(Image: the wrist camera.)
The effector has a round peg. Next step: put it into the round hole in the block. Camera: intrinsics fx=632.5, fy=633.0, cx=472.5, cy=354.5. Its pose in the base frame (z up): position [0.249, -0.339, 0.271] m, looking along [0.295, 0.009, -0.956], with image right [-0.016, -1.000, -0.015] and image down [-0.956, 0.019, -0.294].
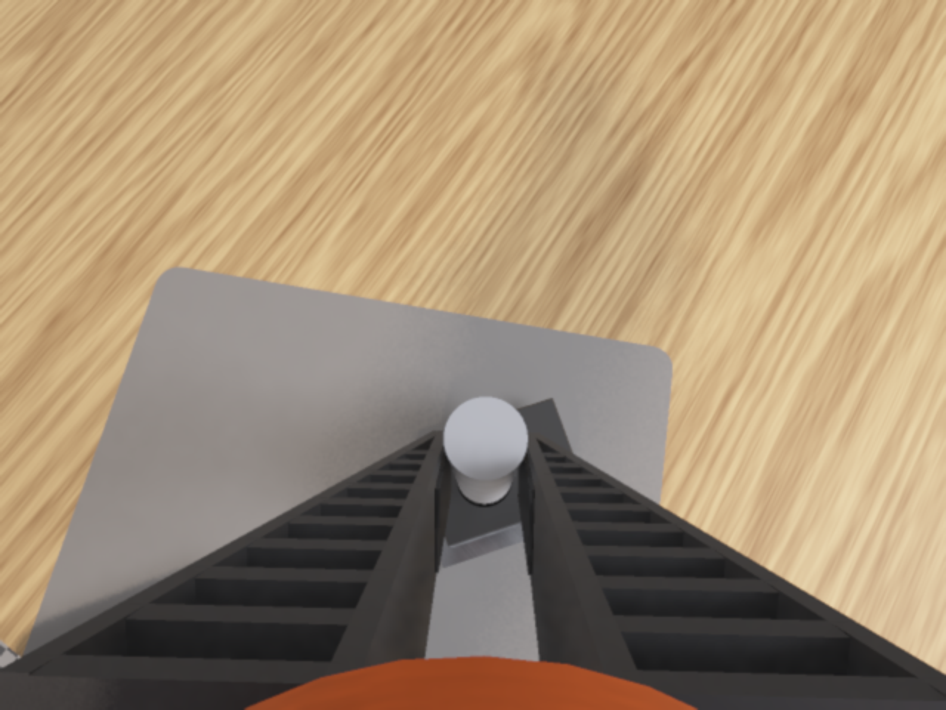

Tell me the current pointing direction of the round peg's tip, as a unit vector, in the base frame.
[0.00, 0.00, -1.00]
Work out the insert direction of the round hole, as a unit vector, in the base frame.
[0.00, 0.00, -1.00]
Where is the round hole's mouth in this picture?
[484, 478]
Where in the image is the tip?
[484, 474]
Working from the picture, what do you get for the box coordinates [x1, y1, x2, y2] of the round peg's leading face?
[456, 447, 512, 503]
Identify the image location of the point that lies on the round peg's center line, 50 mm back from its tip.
[485, 452]
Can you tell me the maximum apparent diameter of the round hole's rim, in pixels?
57 px
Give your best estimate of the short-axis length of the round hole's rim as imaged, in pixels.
56 px
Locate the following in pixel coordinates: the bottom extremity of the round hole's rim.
[484, 507]
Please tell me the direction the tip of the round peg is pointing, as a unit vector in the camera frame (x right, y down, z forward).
[0.01, 0.29, 0.96]
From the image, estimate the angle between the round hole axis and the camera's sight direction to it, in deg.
6°
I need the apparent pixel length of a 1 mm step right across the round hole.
3.0
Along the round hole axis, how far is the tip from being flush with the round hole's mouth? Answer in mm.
Hard to tell when looking along the axis: about 3 to 25 mm. A look from the side would help.
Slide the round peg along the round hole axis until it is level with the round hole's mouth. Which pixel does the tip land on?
[484, 478]
